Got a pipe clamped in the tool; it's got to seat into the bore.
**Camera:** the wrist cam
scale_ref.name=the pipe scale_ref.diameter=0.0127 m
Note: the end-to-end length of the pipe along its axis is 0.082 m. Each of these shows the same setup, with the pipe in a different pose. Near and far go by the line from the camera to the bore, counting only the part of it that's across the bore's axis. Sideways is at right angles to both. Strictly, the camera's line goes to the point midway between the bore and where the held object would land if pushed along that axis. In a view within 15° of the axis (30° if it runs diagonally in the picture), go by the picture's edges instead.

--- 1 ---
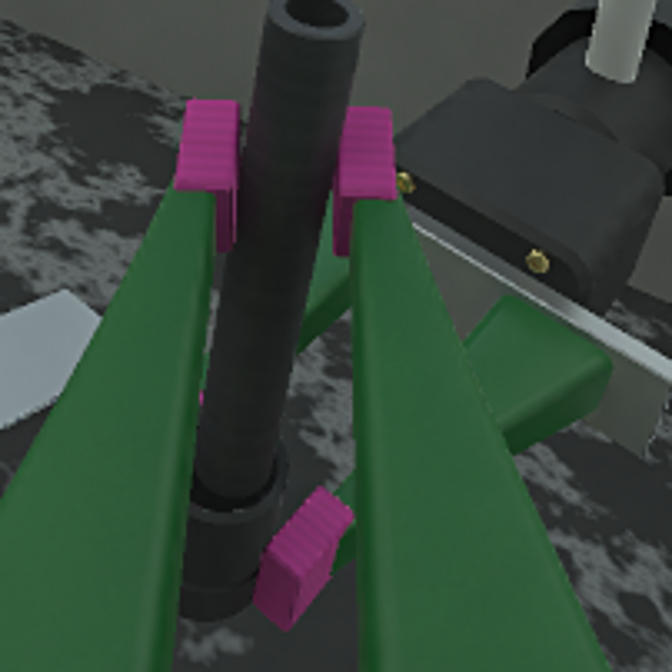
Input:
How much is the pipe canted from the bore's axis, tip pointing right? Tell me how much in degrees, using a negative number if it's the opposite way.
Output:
0
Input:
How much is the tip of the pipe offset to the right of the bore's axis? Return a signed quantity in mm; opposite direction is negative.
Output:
+1.7
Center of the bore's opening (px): (221, 459)
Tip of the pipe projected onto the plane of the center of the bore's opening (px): (232, 461)

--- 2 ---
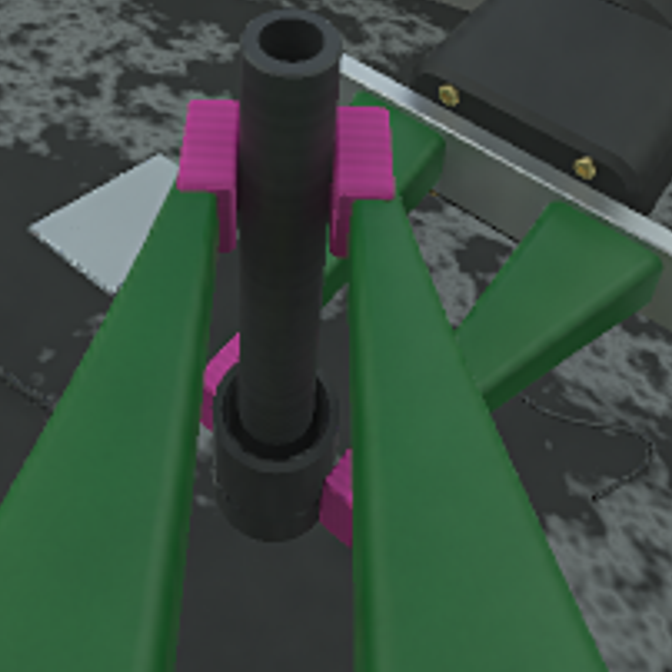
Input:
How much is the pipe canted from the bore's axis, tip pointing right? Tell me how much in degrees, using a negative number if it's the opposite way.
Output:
0
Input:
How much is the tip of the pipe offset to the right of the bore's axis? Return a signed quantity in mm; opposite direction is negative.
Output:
0.0
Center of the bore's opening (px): (276, 408)
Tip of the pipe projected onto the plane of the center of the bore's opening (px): (276, 408)

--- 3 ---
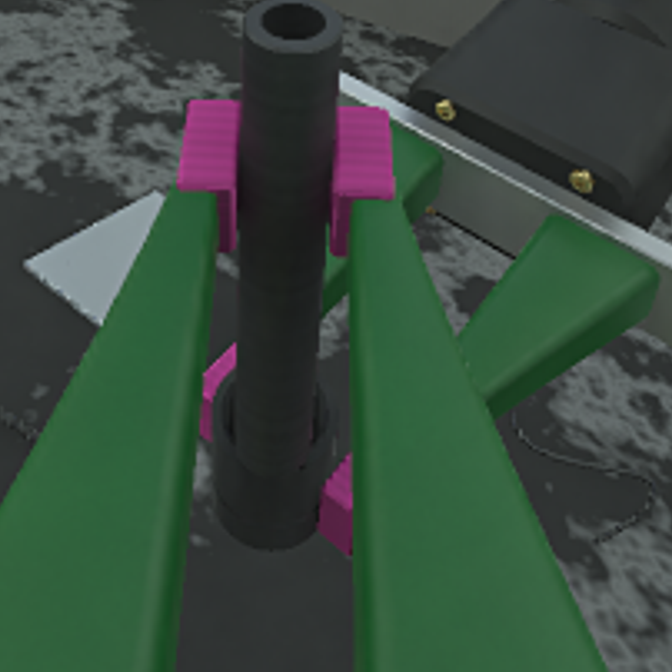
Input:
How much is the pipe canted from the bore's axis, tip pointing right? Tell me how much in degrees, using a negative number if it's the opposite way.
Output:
0
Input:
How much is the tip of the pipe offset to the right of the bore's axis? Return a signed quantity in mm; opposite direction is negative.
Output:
-0.1
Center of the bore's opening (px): (274, 411)
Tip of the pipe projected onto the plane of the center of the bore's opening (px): (272, 445)

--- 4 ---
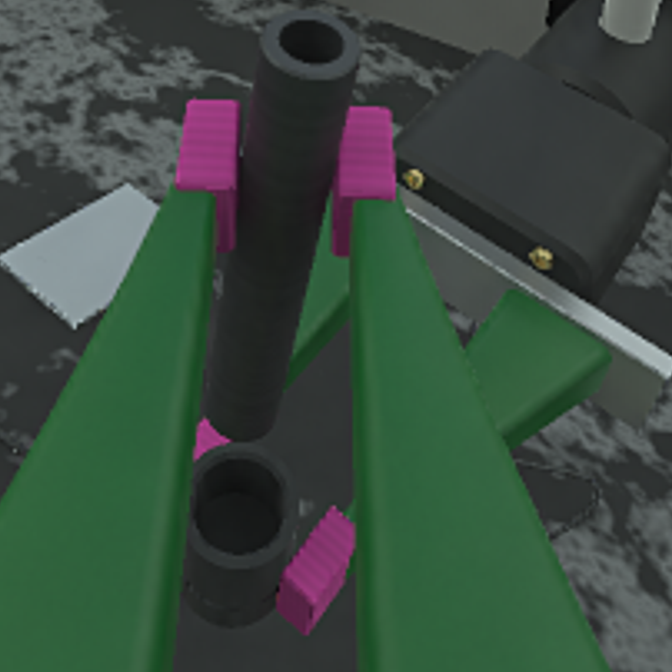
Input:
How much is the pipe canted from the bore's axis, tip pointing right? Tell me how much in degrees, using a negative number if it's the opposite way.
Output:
-3
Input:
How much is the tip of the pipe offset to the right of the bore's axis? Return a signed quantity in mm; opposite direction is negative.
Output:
-1.1
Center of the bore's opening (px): (238, 502)
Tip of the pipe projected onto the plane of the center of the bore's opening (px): (235, 471)

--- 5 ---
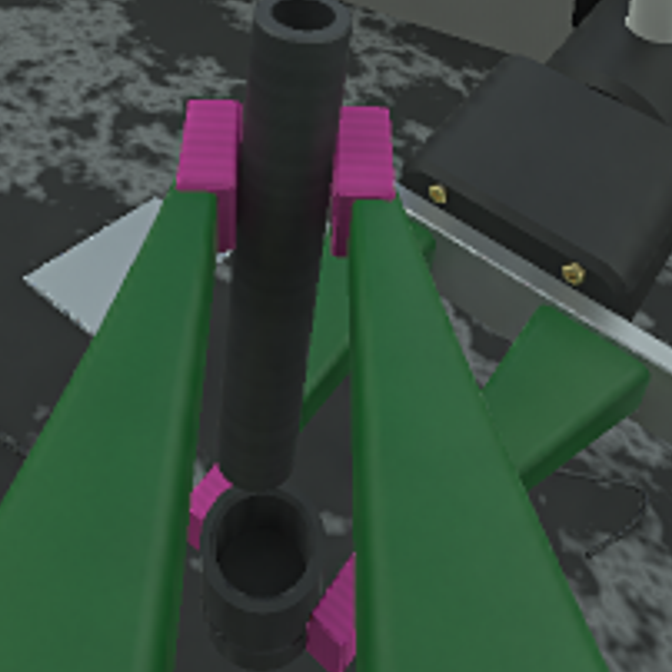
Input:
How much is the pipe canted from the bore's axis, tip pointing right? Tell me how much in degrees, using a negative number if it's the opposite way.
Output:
-3
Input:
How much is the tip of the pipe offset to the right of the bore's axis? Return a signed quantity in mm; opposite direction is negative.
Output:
-1.6
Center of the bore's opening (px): (263, 541)
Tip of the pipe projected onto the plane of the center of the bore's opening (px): (254, 522)

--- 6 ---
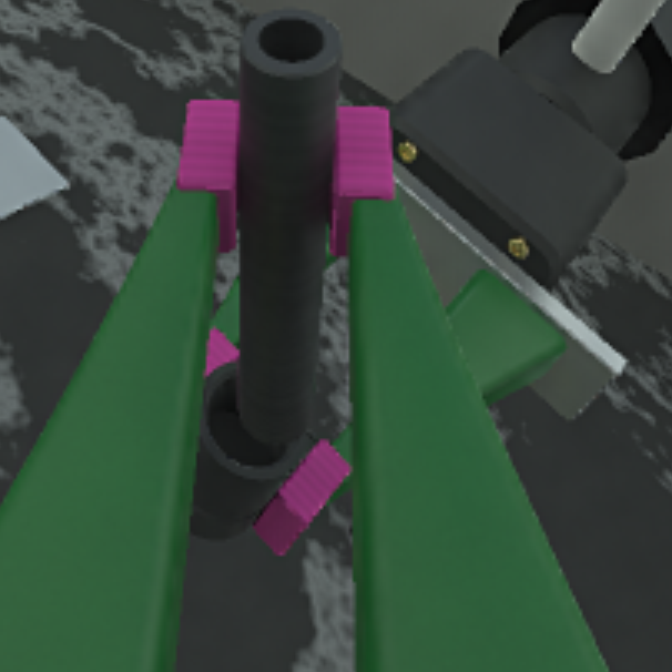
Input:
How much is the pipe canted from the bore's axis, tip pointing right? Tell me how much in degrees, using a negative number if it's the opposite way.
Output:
+16
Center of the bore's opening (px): (252, 417)
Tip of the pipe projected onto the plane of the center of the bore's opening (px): (251, 443)

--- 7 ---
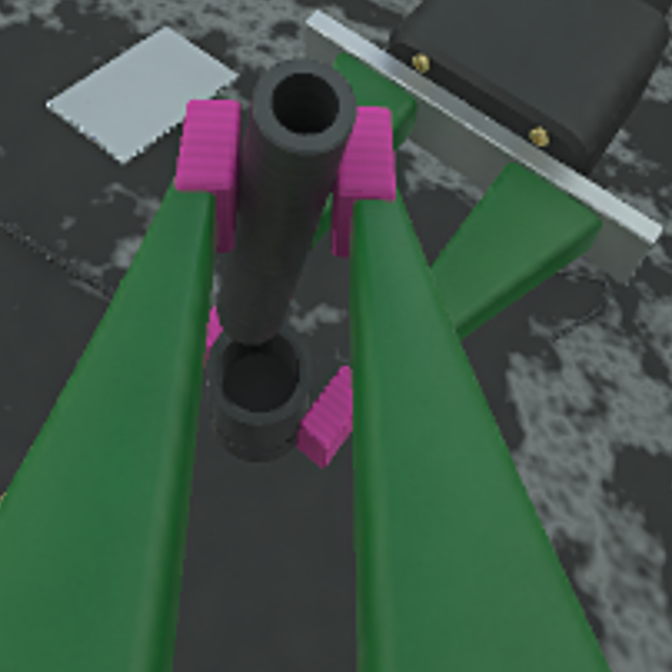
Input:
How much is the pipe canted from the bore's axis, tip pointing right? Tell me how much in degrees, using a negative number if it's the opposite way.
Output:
-5
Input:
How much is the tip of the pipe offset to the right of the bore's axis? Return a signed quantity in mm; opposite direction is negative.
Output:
-1.6
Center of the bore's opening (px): (259, 368)
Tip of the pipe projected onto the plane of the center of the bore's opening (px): (251, 364)

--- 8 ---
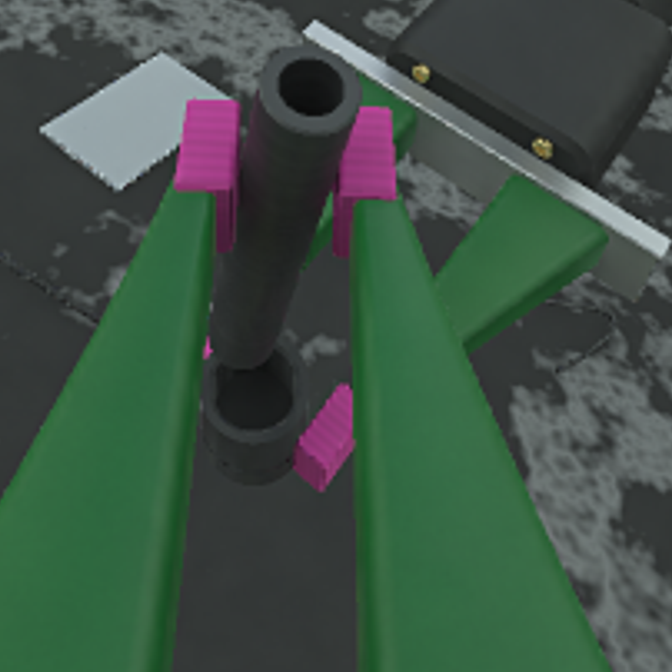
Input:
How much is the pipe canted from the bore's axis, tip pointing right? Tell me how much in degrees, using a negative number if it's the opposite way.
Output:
-6
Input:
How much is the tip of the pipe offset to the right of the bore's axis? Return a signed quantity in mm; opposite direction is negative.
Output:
-2.3
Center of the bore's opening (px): (254, 384)
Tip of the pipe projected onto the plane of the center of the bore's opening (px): (242, 381)
